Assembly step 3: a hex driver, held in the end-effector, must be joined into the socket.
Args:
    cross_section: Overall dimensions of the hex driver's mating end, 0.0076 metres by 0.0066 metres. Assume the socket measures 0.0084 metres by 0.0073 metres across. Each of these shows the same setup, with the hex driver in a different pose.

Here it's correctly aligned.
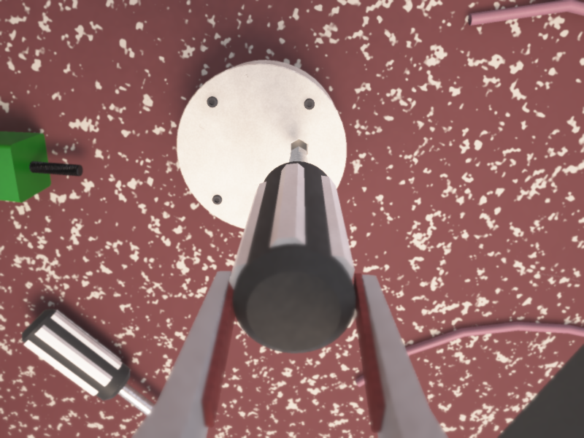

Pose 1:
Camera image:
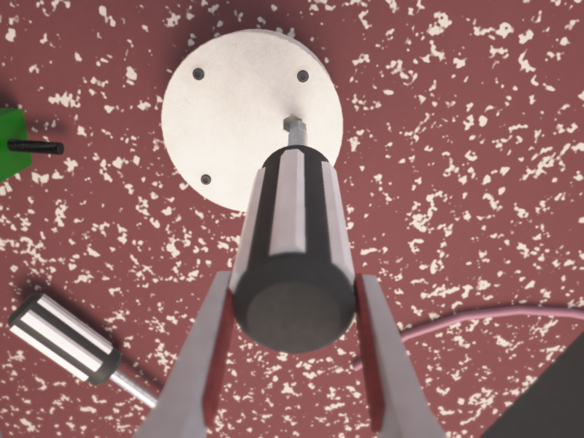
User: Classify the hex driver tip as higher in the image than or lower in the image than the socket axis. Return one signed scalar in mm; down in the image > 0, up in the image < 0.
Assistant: 1
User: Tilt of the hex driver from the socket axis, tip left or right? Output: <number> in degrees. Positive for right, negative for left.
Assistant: 0
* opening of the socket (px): (291, 124)
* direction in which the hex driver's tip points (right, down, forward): [0.02, -0.48, 0.88]
